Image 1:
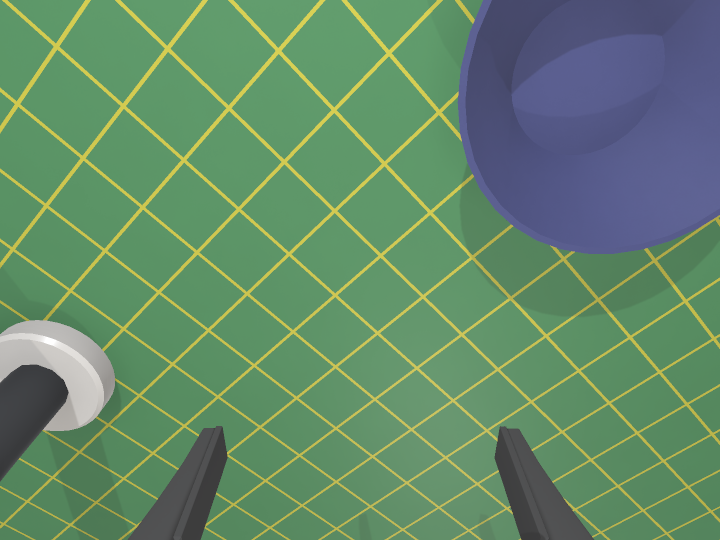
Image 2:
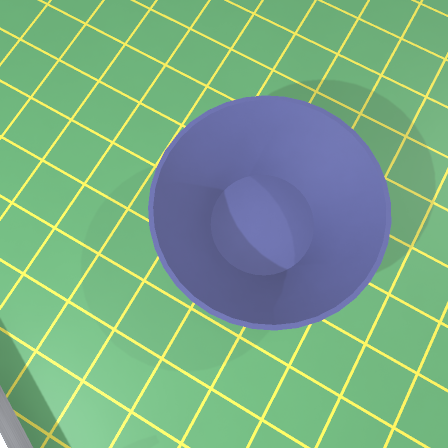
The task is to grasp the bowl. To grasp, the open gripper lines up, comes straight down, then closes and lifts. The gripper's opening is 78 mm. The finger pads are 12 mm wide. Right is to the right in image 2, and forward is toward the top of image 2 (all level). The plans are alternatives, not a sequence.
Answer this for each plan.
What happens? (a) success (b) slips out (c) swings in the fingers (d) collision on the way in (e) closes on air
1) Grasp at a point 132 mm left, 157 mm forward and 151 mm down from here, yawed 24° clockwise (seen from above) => c
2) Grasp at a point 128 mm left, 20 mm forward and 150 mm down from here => c
